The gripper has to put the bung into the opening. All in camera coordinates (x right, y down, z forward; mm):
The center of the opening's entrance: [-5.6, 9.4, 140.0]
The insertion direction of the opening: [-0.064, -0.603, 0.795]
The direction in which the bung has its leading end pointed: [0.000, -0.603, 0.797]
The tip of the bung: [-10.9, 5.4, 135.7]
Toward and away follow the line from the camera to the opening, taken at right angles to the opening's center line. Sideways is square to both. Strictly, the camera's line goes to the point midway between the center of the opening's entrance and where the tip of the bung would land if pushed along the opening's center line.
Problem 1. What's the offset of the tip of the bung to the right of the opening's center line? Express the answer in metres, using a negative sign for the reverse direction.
-0.0054
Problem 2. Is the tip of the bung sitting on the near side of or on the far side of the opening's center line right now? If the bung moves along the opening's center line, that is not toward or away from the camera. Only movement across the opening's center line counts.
near side
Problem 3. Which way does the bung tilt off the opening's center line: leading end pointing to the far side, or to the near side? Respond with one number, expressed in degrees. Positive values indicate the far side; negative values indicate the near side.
0
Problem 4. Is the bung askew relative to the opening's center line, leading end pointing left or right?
right
